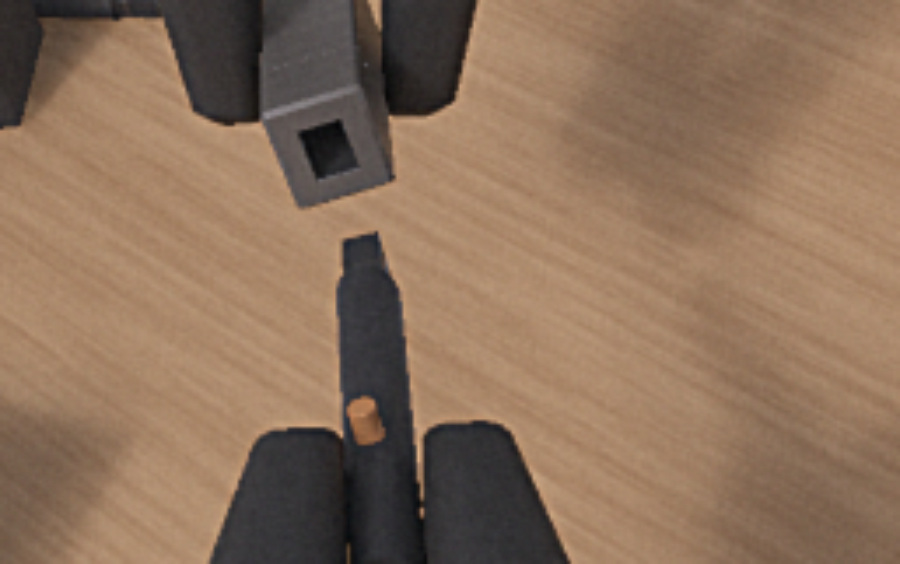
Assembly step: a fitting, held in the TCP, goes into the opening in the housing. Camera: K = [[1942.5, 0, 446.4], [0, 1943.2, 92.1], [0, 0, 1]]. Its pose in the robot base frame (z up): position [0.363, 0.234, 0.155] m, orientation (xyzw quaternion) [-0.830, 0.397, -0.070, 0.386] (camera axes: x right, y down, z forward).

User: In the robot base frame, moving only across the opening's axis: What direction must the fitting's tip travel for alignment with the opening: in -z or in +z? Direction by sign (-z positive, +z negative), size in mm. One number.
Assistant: -8.0
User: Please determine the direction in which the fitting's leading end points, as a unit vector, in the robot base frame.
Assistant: [0.61, 0.75, -0.25]
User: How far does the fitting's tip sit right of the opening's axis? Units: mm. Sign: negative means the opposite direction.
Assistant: 2.3
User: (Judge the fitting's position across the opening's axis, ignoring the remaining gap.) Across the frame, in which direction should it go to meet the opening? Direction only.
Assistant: left
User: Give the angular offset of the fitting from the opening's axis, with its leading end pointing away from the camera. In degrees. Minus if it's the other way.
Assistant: 0
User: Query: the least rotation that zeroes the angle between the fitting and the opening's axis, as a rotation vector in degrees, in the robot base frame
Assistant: [0, 0, 0]
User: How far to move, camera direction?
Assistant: 8.0 mm toward the camera.
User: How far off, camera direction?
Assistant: 8.0 mm too far from the camera.
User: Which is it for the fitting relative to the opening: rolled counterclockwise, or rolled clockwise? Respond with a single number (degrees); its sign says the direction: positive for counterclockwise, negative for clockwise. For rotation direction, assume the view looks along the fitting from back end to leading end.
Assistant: -4
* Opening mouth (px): [328, 150]
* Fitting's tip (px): [365, 255]
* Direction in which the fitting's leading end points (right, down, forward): [-0.08, -0.48, 0.87]
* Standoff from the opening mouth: 2.4 mm
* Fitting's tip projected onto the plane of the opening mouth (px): [364, 238]
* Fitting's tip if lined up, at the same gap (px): [329, 167]
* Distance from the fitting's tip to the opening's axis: 8.3 mm
